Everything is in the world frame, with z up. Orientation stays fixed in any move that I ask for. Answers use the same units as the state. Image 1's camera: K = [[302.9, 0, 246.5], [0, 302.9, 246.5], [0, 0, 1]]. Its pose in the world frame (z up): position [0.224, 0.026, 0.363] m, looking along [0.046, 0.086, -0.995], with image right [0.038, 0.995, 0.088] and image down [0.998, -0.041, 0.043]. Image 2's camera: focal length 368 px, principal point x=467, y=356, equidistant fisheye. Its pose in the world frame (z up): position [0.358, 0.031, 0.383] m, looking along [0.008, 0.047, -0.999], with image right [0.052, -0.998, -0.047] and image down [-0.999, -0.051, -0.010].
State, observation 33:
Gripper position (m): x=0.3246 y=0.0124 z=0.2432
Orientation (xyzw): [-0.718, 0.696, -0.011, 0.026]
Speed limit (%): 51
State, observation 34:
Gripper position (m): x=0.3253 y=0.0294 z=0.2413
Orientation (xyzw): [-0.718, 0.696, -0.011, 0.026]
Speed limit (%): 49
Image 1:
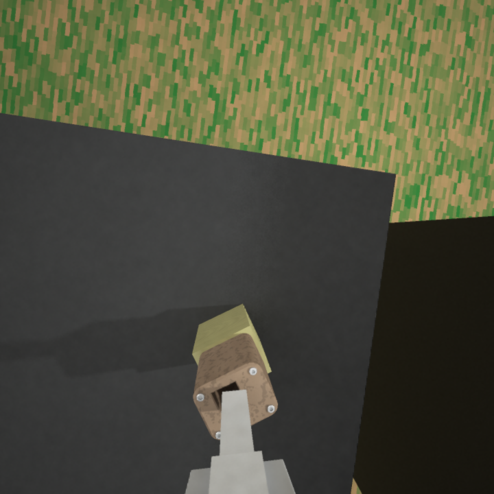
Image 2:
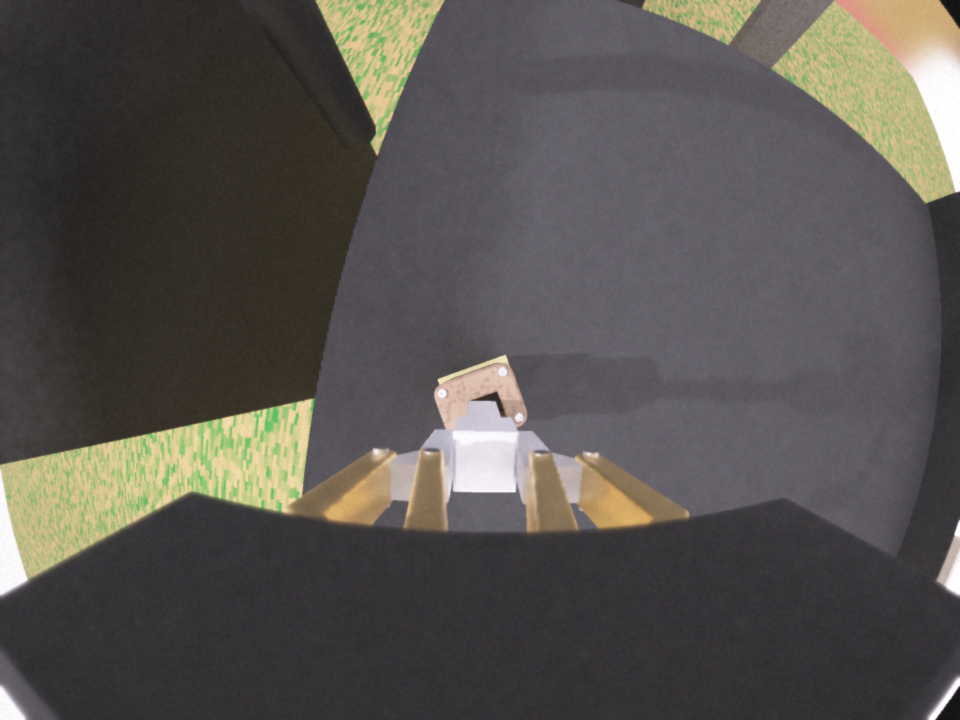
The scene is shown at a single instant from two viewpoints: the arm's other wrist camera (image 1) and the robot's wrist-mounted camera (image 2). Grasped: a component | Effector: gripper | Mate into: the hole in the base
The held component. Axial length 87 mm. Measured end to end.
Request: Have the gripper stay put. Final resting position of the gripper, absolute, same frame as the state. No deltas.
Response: x=0.3253 y=0.0294 z=0.2413

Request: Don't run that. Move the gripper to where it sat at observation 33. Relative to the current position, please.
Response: x=-0.0007 y=-0.0170 z=0.0019

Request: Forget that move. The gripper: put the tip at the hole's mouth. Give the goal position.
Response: x=0.3270 y=0.0257 z=0.2340
